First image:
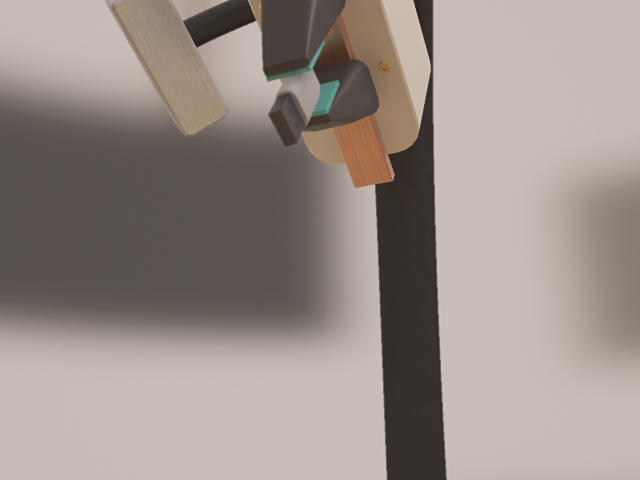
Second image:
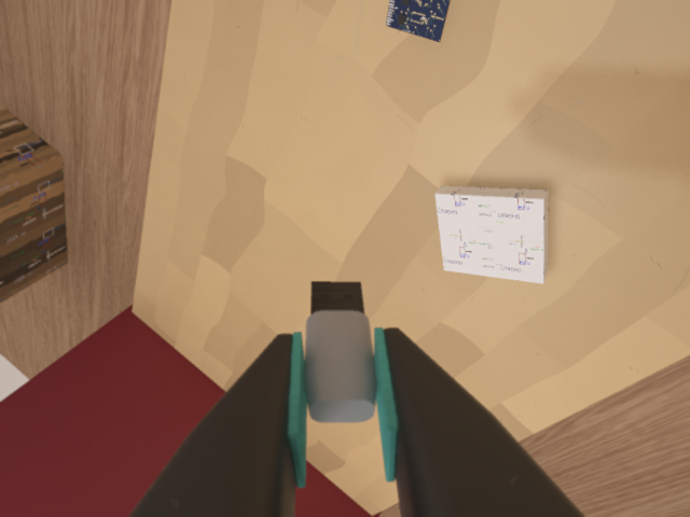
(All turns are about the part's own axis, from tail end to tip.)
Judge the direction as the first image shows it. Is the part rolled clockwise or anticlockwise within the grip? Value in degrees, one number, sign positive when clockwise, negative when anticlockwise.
-5

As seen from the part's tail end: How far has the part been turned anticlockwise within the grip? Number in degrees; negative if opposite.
-5

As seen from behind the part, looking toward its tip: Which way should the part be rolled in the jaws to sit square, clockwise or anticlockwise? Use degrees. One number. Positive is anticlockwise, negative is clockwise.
5
